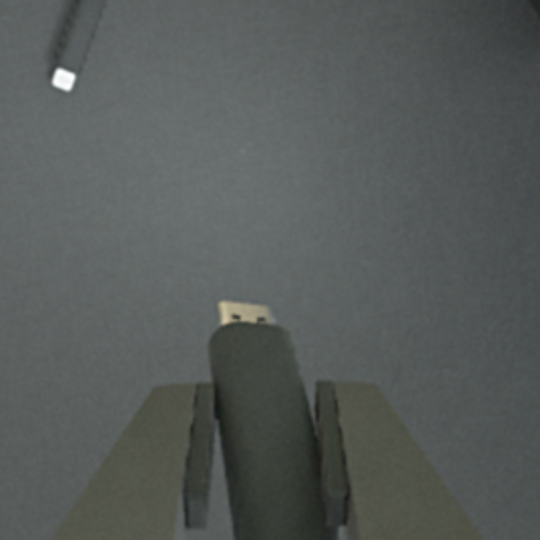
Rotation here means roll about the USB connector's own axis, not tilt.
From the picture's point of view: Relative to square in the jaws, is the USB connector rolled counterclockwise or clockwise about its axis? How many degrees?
clockwise, 16 deg
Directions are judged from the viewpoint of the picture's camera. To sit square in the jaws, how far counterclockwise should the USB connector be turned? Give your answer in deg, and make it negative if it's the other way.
16
